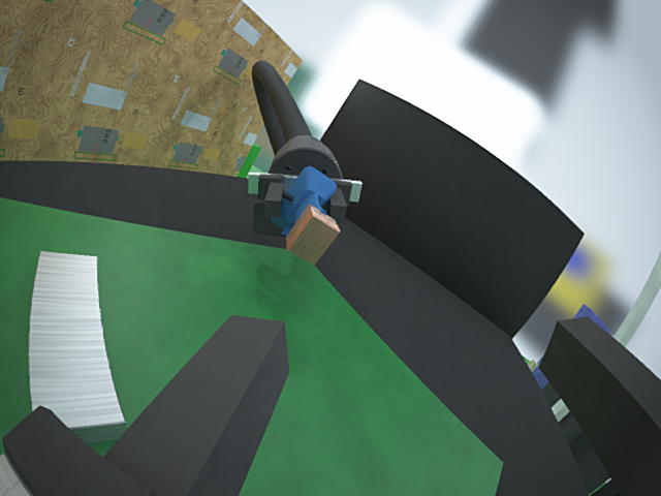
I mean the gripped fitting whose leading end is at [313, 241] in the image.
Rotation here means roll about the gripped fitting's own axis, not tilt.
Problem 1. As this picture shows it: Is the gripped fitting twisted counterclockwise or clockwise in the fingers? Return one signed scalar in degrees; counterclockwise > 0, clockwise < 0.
-29

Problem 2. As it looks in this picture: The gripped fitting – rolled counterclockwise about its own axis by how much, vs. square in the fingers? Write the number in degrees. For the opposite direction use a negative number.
-29

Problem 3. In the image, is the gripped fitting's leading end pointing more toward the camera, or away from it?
Toward
